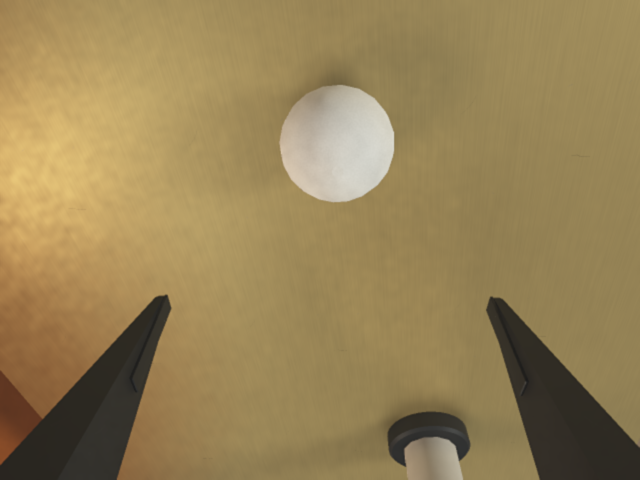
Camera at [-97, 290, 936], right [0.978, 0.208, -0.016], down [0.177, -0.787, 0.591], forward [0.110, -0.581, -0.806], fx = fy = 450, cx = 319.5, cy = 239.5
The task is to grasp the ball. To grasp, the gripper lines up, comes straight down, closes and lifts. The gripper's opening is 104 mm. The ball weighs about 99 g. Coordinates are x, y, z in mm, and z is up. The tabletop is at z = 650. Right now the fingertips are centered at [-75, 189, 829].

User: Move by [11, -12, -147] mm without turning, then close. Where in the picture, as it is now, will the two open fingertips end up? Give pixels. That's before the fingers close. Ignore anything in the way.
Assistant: [256, 149] and [426, 149]

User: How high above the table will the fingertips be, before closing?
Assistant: 32 mm

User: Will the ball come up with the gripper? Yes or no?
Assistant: Yes
